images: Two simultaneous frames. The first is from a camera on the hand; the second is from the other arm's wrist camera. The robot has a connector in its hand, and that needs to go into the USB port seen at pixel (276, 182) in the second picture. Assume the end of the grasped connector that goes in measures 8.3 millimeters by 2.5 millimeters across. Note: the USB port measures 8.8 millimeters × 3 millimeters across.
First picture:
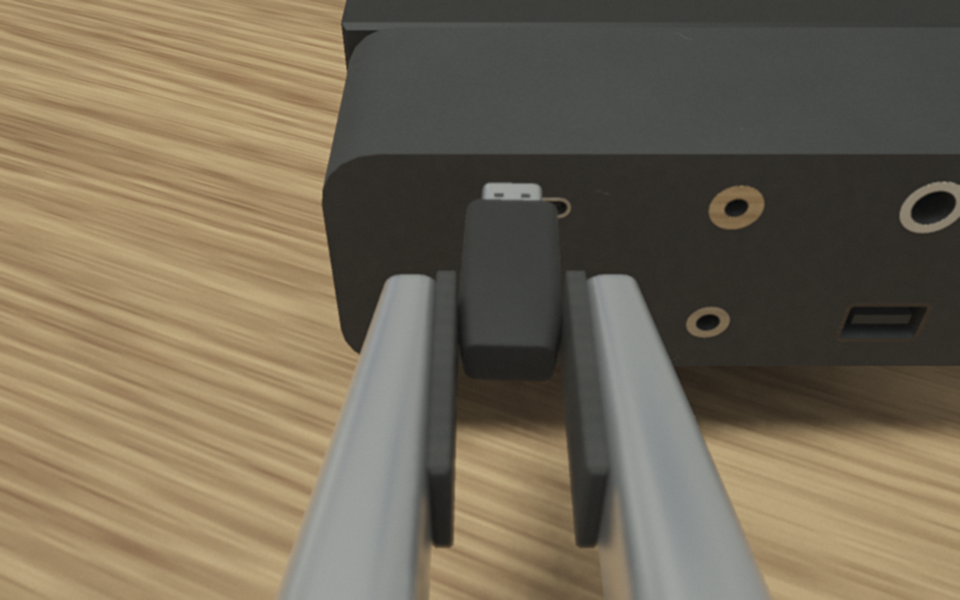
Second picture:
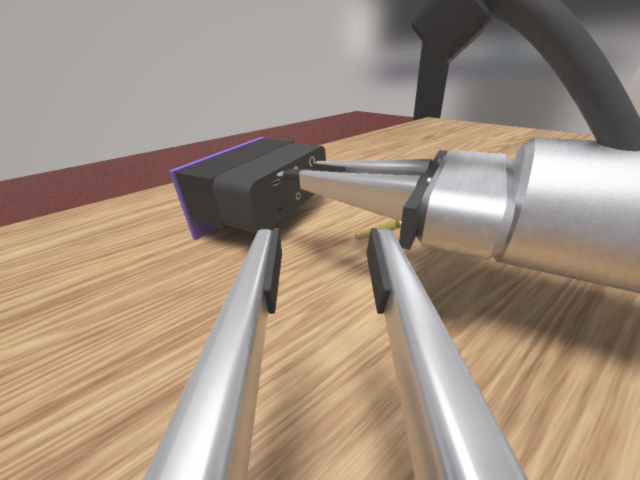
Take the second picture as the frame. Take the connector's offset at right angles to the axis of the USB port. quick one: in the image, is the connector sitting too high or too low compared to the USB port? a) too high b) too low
a
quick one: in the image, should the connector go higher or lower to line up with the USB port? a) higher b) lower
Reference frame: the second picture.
b
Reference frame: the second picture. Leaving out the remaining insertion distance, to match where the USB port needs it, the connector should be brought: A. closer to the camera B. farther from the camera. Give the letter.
B
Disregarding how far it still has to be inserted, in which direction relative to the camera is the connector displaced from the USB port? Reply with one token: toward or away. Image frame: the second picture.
toward
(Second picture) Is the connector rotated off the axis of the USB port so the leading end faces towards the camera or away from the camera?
Away
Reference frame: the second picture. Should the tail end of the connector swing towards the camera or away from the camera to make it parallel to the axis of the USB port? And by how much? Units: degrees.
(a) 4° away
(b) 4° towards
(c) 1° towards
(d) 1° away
a
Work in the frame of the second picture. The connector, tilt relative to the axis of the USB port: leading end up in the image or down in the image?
Down
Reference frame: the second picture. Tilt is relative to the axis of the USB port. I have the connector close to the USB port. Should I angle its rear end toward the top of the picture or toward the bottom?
Bottom
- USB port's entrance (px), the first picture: [539, 207]
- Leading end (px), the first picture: [512, 190]
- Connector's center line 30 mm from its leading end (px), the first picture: [509, 329]
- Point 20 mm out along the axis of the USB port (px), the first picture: [546, 296]
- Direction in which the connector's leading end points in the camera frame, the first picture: [0.04, -0.63, 0.78]
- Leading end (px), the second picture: [280, 174]
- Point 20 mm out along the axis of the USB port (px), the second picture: [295, 185]
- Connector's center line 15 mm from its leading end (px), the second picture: [295, 174]
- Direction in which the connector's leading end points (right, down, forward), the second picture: [-0.84, -0.16, 0.51]
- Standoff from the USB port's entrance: 9.1 mm
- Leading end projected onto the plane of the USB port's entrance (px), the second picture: [271, 172]
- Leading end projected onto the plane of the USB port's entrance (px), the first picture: [510, 153]
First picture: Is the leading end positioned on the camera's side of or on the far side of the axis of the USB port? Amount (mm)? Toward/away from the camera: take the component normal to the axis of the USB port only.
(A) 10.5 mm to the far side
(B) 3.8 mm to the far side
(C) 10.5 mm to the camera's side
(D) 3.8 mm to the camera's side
C
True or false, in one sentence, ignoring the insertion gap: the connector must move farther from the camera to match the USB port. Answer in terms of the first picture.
True, it must move farther from the camera.
